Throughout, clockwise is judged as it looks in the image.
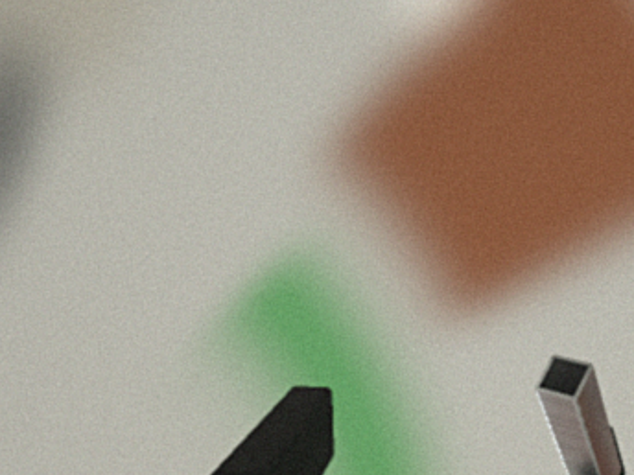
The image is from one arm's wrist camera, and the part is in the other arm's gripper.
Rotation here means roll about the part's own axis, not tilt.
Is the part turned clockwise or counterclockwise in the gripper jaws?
clockwise

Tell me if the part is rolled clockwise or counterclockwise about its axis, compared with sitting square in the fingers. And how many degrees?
clockwise, 14.0 degrees
